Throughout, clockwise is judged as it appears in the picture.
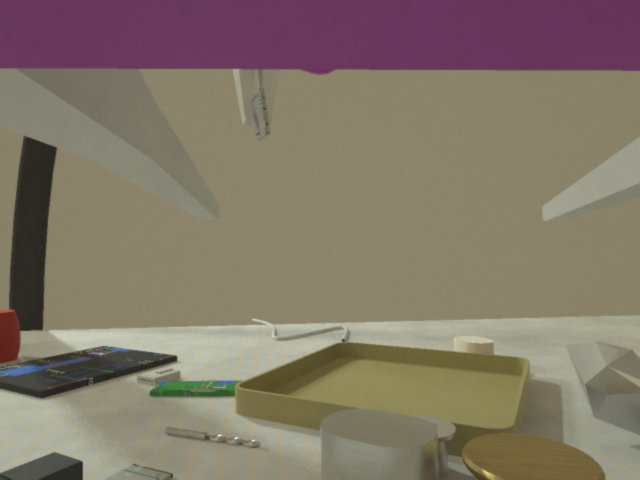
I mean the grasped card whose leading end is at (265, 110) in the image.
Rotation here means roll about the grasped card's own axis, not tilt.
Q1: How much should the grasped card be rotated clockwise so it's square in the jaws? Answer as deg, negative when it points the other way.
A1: 19.0
